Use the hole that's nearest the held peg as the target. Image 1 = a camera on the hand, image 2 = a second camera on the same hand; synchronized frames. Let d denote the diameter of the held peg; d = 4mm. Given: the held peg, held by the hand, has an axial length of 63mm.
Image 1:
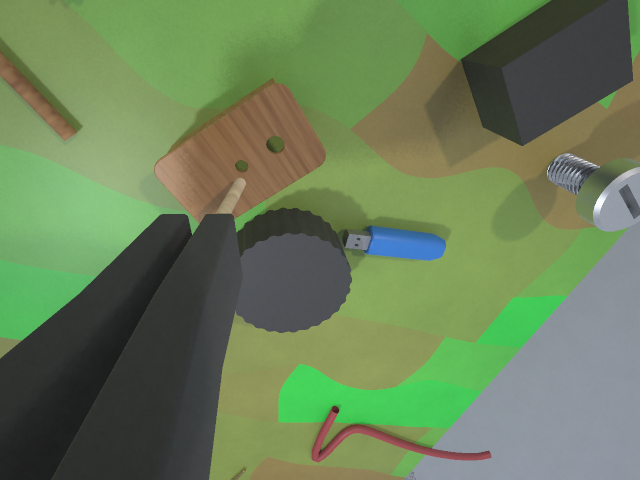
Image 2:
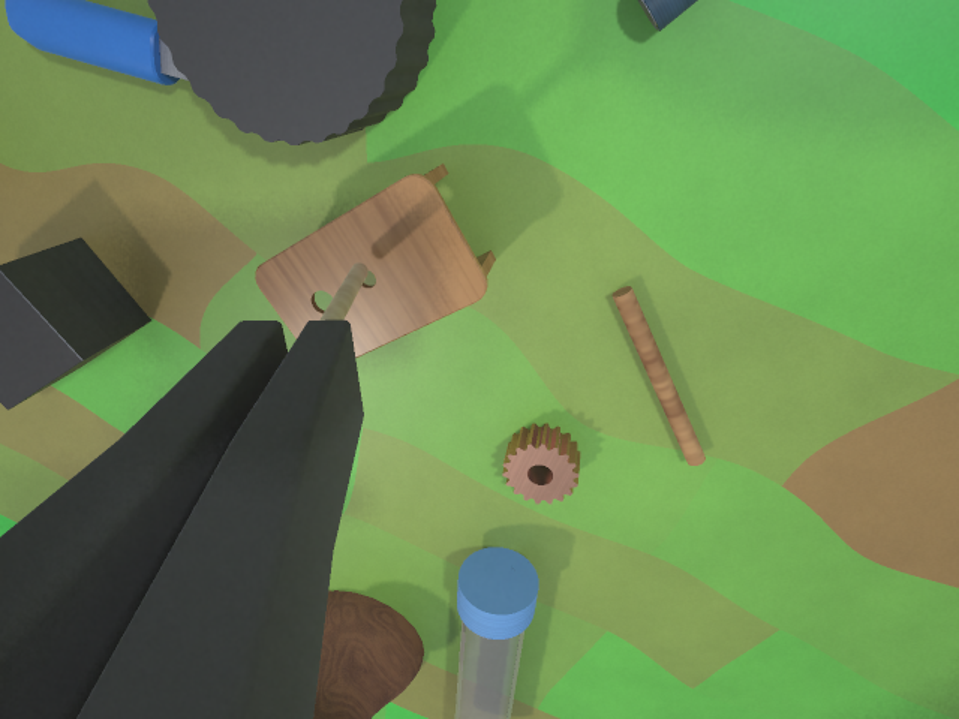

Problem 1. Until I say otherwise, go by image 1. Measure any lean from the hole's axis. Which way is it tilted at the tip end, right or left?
right
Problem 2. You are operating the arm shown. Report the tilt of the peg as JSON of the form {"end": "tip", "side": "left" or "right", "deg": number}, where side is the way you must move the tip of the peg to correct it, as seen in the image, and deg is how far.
{"end": "tip", "side": "left", "deg": 10}
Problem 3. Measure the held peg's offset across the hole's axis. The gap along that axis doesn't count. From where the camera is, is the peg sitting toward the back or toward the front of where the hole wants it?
back
